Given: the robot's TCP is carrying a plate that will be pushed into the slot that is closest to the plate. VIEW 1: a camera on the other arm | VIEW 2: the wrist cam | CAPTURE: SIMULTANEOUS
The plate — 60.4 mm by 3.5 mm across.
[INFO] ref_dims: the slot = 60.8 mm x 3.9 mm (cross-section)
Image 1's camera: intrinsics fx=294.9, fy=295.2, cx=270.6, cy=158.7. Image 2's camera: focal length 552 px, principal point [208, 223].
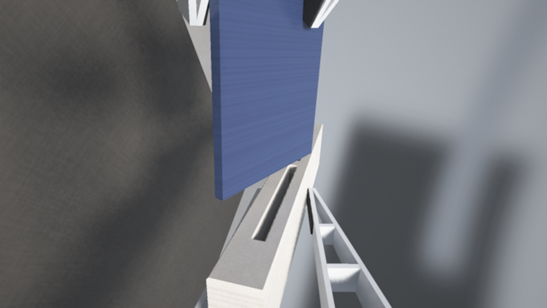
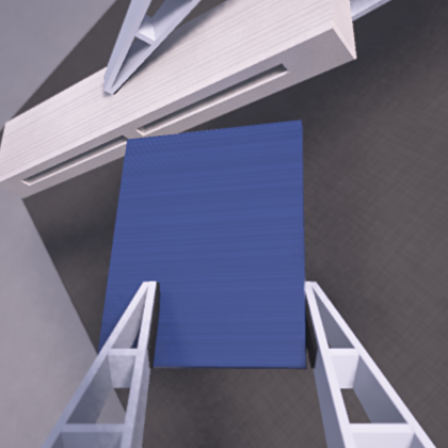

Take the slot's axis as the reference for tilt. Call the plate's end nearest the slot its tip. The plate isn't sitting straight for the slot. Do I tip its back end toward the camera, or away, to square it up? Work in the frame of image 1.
Toward
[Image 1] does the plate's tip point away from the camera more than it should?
no
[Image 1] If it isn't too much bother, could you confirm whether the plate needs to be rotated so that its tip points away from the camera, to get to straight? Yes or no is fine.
Yes
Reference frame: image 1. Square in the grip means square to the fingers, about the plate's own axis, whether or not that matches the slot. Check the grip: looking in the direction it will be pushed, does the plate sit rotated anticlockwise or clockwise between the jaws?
It sits rotated anticlockwise between the jaws.
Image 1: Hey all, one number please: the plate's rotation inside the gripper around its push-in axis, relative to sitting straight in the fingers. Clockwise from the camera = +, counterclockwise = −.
-15°
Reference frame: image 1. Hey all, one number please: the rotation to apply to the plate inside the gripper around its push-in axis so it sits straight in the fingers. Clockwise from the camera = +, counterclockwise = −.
15°
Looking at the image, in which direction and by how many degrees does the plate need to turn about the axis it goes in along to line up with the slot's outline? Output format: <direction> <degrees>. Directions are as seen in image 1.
counterclockwise 21
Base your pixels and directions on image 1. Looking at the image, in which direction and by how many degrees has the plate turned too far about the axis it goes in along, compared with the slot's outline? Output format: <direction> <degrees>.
clockwise 21
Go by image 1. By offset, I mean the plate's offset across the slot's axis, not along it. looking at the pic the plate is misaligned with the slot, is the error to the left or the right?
to the left
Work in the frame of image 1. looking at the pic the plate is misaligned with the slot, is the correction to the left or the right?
to the right
